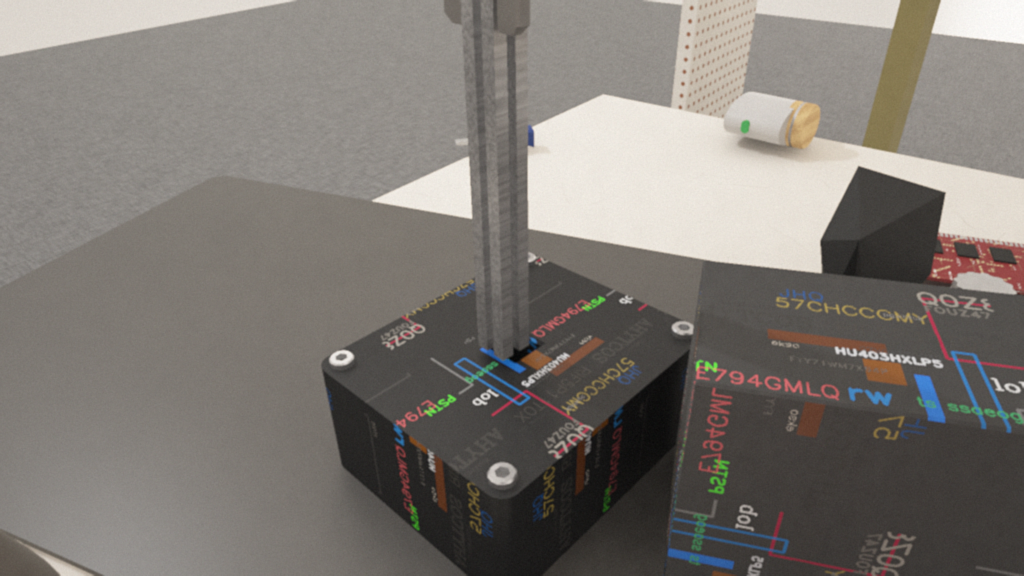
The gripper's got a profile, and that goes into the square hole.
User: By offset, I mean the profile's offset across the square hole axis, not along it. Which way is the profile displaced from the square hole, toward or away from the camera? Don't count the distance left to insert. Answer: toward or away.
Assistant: toward

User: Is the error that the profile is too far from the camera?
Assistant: No

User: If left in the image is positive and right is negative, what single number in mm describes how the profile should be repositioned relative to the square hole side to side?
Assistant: -3.1 mm

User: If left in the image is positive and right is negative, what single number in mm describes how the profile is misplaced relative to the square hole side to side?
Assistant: +3.1 mm

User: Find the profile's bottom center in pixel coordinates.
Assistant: (503, 345)

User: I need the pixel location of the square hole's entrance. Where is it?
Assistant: (514, 344)

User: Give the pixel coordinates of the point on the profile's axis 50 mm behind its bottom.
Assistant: (499, 180)

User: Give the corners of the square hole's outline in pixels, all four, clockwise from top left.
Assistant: (487, 344), (513, 328), (541, 343), (515, 360)

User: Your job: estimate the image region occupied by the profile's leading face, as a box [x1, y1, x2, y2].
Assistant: [478, 330, 528, 360]

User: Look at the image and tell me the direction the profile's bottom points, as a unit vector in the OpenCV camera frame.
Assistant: [0.02, 0.85, 0.53]

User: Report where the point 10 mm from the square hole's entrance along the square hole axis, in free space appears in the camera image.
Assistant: (513, 315)

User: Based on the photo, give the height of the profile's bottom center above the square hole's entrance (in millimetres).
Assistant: 2.0 mm

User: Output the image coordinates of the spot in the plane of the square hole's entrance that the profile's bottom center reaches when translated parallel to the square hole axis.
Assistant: (503, 350)
